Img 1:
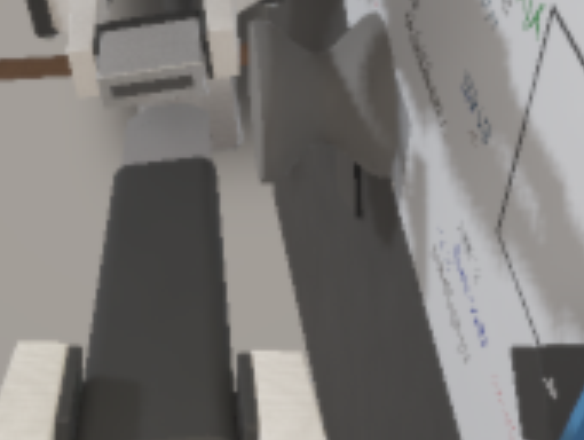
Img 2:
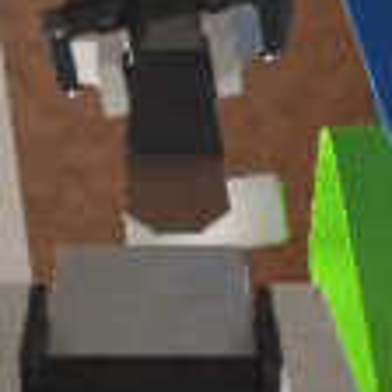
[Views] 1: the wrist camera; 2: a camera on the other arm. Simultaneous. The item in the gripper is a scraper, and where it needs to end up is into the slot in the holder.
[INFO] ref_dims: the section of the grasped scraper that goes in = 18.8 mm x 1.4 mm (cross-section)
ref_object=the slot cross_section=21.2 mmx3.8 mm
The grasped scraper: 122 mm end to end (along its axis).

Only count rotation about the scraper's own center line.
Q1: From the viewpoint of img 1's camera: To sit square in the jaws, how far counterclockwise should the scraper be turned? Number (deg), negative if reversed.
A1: -10
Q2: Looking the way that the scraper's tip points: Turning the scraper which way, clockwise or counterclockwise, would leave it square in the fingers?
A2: Clockwise
